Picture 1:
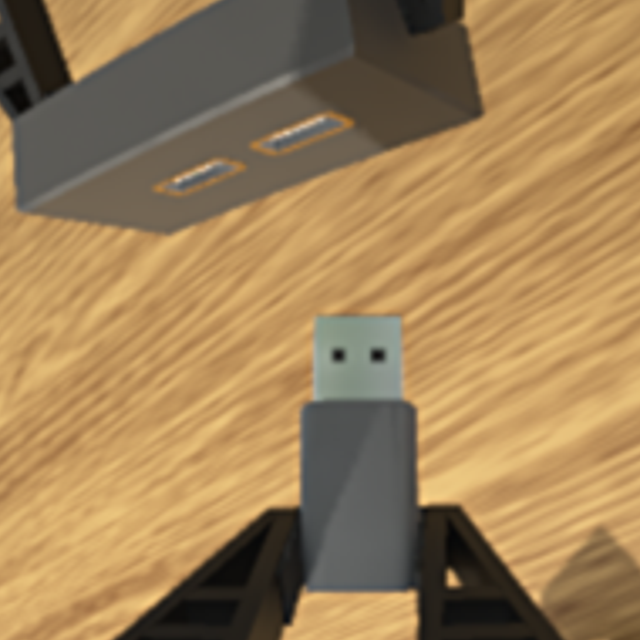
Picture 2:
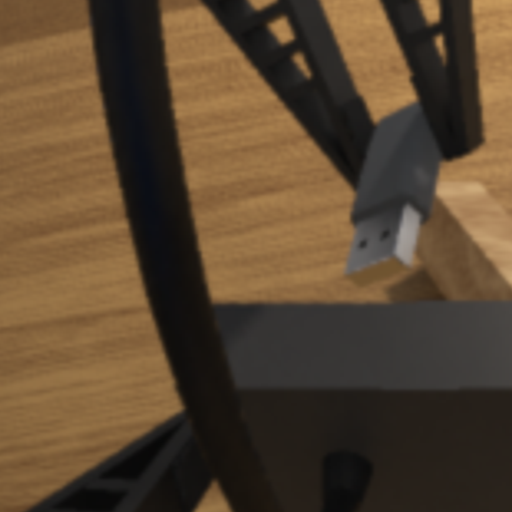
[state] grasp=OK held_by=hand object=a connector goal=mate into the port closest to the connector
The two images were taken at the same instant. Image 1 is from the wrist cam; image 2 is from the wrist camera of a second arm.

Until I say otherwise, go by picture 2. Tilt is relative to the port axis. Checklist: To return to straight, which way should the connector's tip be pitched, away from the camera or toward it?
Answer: The tip should be pitched 11° toward the camera.
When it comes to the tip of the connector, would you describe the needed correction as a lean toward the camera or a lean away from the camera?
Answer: Toward
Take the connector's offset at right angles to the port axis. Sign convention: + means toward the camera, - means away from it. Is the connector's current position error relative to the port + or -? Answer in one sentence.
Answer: The error is -.
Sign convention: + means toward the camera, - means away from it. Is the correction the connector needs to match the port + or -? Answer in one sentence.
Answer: The correction is +.
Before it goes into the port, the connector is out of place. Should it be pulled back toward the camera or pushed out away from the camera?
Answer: Pulled back
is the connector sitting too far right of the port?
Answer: no
